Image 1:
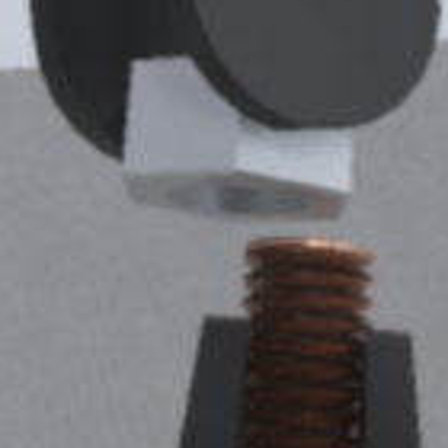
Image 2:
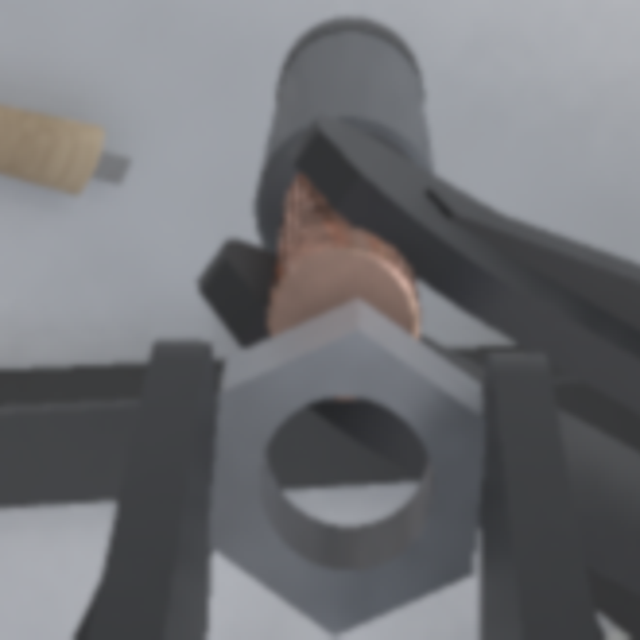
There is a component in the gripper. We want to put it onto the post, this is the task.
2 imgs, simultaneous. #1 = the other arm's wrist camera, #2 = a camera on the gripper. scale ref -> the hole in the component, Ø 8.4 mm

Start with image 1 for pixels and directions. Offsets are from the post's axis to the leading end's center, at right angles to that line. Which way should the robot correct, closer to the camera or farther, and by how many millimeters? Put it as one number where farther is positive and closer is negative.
+3 mm
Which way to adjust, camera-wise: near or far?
Far.
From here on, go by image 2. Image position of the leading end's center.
(347, 442)
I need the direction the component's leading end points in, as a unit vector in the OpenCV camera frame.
[0.09, 0.02, 1.00]
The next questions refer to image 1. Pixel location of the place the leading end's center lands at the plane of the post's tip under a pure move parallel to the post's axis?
(233, 231)
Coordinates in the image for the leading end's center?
(235, 200)
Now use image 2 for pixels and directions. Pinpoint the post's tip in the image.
(344, 323)
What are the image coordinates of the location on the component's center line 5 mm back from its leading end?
(346, 472)
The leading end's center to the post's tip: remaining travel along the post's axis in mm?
2 mm
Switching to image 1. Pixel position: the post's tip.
(309, 248)
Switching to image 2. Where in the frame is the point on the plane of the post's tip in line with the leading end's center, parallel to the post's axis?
(347, 432)
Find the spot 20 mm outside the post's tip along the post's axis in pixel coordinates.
(341, 434)
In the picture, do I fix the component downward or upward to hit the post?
Fix it upward in the picture.
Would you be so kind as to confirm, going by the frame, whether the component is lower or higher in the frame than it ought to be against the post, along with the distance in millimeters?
Lower, 6 mm
